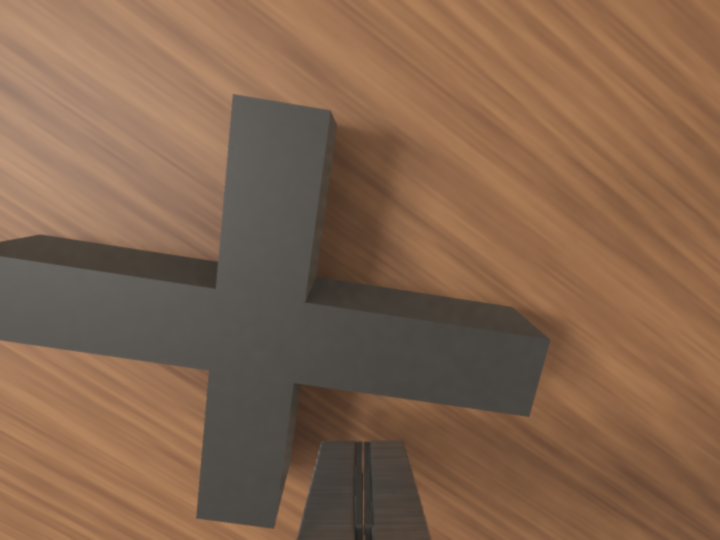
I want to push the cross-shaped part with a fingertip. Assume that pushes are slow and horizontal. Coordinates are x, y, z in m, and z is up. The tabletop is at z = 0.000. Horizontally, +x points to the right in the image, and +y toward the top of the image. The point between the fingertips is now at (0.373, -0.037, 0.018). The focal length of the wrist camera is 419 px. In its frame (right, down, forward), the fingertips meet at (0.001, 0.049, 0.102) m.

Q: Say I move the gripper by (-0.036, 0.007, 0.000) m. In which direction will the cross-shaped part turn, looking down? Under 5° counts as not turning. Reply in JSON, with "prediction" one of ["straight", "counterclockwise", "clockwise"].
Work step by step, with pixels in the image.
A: The push goes from (363, 470) to (212, 446).
In the image, it goes mostly left.
The center of mass is at (267, 319). Projected to the push's height, it's at (261, 328).
The push's line passes below the center of mass.
Pushing left, below the center of mass, turns it clockwise.
Answer: {"prediction": "clockwise"}

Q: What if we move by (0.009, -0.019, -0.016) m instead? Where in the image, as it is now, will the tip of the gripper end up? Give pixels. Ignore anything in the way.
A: (395, 488)
